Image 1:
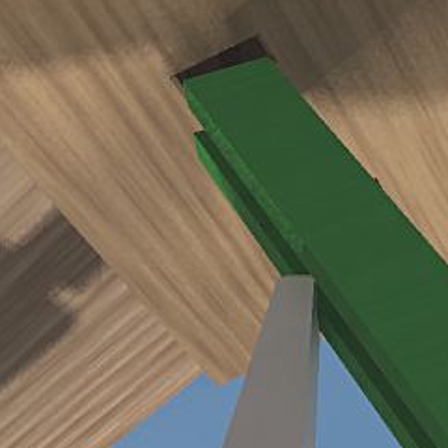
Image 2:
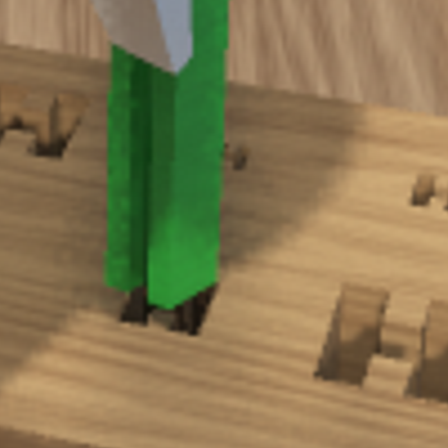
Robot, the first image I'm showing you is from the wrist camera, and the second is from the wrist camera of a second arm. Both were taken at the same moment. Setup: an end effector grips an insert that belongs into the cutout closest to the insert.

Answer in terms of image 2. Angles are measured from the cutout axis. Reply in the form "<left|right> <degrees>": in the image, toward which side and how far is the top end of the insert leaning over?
right 3
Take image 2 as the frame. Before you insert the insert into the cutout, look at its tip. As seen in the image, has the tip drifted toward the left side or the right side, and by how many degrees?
The left side, 3 degrees
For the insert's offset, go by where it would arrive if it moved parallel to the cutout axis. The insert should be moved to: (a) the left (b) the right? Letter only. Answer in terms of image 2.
b
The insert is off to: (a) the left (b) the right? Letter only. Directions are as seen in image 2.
a
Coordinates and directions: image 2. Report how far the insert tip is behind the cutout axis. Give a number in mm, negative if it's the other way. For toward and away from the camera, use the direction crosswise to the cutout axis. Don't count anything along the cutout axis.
-1
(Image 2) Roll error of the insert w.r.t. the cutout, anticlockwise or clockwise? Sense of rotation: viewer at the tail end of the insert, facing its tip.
clockwise
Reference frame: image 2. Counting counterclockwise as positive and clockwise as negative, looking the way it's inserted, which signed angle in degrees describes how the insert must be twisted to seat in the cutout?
21°
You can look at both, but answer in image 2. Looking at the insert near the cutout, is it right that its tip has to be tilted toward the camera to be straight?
No
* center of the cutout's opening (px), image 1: (237, 90)
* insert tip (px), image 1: (232, 107)
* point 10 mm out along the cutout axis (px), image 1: (250, 148)
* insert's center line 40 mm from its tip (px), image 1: (394, 315)
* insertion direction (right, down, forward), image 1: [-0.24, -0.74, 0.63]
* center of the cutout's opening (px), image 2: (168, 298)
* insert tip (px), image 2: (161, 282)
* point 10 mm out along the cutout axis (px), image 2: (167, 237)
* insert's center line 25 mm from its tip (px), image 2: (167, 90)
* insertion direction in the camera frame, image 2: [-0.01, 0.73, 0.68]
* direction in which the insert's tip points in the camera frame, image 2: [-0.05, 0.89, 0.46]
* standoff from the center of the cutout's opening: 3 mm
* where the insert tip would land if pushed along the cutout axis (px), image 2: (162, 301)
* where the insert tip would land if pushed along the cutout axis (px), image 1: (228, 89)
